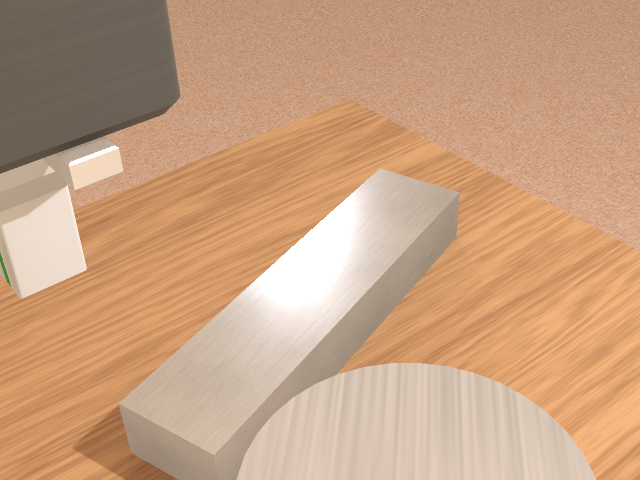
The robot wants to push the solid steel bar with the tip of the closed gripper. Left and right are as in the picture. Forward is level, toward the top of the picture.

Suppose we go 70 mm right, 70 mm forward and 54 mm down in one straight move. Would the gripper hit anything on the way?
No
